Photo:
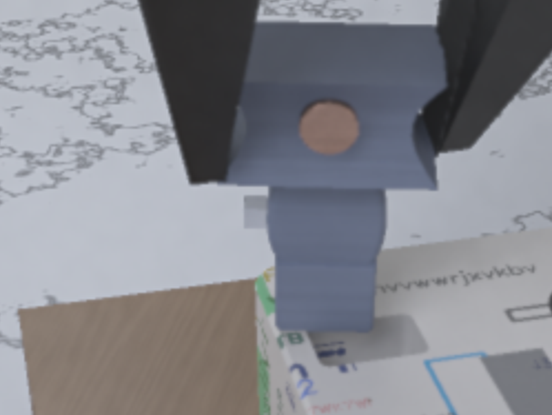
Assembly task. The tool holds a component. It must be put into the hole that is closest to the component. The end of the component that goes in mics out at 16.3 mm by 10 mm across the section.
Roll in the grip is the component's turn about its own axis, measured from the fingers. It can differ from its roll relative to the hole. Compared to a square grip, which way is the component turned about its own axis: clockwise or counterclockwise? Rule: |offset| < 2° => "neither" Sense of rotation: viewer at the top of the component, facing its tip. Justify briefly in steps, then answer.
Across its tip, its midline runs from [278, 312] to [370, 314]
Square in the fingers, that would run from [279, 320] to [368, 306]
So it's rolled about 17° clockwise
So: Clockwise
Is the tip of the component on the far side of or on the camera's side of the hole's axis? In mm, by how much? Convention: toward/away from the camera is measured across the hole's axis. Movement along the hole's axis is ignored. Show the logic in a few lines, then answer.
Tip at [324, 313], hole at [367, 339]
Gap along the axis ≈ 2.2 mm
Pushed straight in, it lands at [324, 324]
Its miss has a component of 15.0 px away from the camera
Scale that way ≈ 3.31 px/mm
Offset = 15.0 / 3.31 = 4.5 mm
So: Far side, 4.5 mm
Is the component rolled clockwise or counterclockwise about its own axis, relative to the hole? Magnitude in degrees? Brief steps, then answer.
Across its tip, its midline runs from [278, 312] to [370, 314]
Matched to the hole, that would run from [279, 319] to [369, 306]
So it's rolled about 15° clockwise
So: Clockwise, 15°
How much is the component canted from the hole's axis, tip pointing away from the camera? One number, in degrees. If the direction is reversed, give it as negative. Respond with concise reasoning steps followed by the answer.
If it were straight, the component would be seen about 57° from end-on
It's seen about 51° from end-on
Its top leans 57 - 51 = 6° towards the camera, so its tip points away from the camera
So: 6
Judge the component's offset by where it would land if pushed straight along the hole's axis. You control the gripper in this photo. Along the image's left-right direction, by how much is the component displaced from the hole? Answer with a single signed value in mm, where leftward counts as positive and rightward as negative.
+7.2 mm
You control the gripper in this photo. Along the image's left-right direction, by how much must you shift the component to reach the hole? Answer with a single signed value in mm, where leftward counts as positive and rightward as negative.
-7.2 mm
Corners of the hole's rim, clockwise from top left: [303, 327], [410, 312], [431, 352], [321, 368]
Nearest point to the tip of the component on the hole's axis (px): [367, 328]
